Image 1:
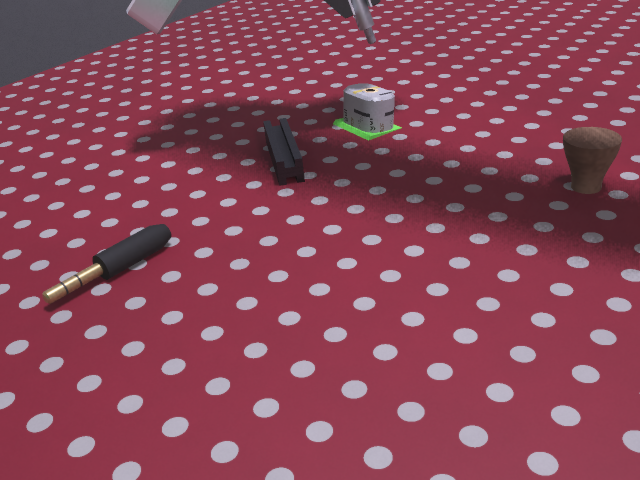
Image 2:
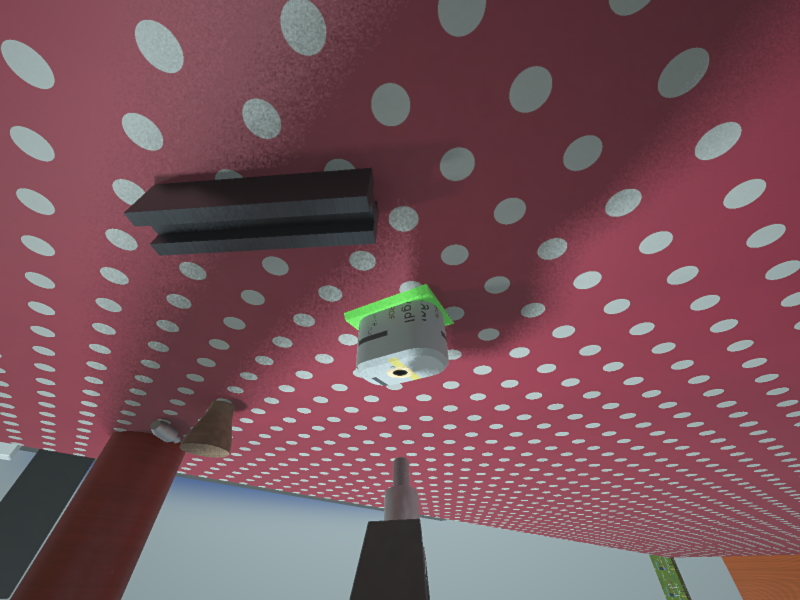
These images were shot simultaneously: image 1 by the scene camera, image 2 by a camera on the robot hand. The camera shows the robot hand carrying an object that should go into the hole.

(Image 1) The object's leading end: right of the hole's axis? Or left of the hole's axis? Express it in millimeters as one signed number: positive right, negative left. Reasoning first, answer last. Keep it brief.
Tip at [372, 42], hole at [370, 90]
Gap along the axis ≈ 31.0 mm
Pushed straight in, it lands at [371, 90]
Its miss has a component of 1.1 px right
Scale that way ≈ 1.52 px/mm
Offset = 1.1 / 1.52 = 0.7 mm
Answer: +0.7
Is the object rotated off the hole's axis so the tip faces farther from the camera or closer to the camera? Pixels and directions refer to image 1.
farther
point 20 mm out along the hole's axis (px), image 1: [371, 60]
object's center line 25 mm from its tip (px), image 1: [358, 5]
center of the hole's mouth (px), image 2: [400, 372]
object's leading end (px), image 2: [401, 460]
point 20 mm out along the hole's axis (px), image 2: [401, 425]
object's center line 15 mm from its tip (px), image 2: [401, 508]
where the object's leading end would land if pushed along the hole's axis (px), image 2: [399, 373]
